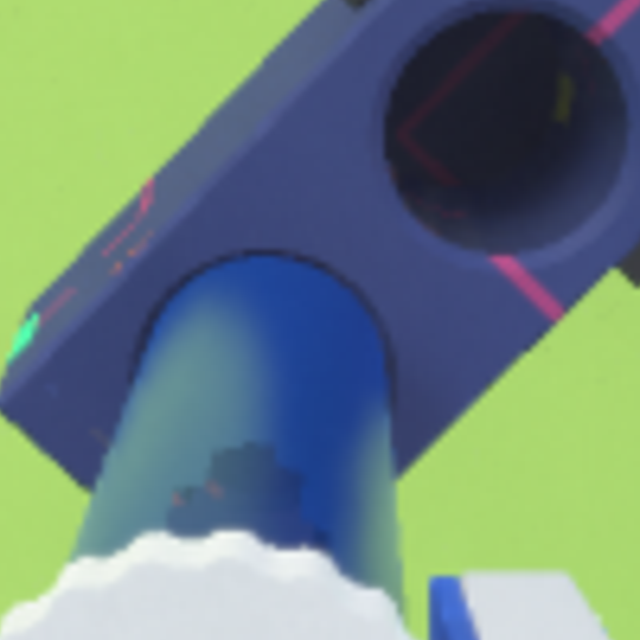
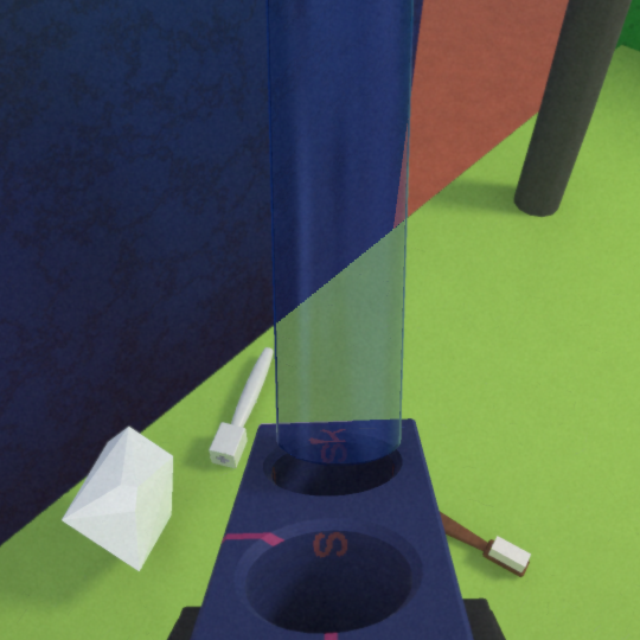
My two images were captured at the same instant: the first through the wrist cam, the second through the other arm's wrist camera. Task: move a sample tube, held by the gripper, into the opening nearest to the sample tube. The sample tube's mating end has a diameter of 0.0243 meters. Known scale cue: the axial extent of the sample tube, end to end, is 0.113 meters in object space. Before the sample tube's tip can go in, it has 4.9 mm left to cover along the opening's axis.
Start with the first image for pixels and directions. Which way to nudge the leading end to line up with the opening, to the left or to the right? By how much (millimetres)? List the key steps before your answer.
Leading end at [265, 373], opening at [263, 382]
Gap along the axis ≈ 4.9 mm
Pushed straight in, it lands at [264, 362]
Its miss has a component of 0.3 px to the right
Scale that way ≈ 9.63 px/mm
Offset = 0.3 / 9.63 = 0.0 mm
Final answer: 0.0 mm
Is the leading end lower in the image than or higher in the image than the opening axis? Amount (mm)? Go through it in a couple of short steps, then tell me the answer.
Leading end at [265, 373], opening at [263, 382]
Gap along the axis ≈ 4.9 mm
Pushed straight in, it lands at [264, 362]
Its miss has a component of 19.7 px toward the top of the picture
Scale that way ≈ 9.4 px/mm
Offset = 19.7 / 9.4 = 2.1 mm
Final answer: 2.1 mm higher
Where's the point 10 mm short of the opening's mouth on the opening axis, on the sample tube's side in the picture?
[265, 405]
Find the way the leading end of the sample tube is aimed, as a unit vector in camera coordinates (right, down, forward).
[0.06, -0.28, 0.96]
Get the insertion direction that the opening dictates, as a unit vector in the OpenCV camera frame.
[0.01, -0.28, 0.96]
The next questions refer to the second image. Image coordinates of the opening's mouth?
[332, 461]
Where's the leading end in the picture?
[338, 442]
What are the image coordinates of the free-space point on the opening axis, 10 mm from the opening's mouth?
[330, 415]
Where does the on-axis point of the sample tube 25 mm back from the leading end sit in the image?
[339, 317]
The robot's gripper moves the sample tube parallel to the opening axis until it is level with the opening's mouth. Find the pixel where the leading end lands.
[339, 464]
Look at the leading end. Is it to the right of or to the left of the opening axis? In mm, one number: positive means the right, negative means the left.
1.4
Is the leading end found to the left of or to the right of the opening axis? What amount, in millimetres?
1.4 mm right
